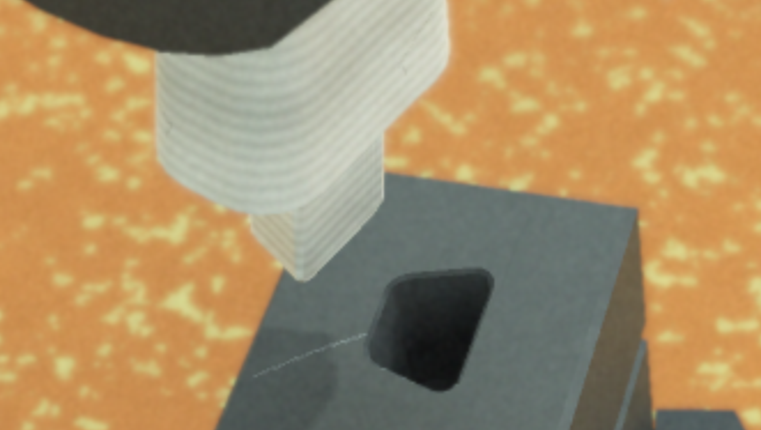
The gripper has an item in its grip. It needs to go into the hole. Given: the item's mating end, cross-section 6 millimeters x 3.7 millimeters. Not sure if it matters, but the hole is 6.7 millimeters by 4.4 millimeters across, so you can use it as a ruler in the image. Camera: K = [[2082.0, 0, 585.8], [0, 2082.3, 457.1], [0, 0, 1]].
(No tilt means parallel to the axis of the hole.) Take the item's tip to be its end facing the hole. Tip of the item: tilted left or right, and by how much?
Left by 9°
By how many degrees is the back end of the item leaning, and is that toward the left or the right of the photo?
9°, toward the right.
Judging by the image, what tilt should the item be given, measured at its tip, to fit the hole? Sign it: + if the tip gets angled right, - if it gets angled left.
9°
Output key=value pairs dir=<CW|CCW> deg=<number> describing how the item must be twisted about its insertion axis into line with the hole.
dir=CCW deg=18
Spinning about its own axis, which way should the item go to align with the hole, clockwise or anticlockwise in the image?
It should go anticlockwise.
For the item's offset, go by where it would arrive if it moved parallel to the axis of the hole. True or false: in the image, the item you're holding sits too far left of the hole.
True
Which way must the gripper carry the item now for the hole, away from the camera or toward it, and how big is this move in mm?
Toward the camera, 2 mm.
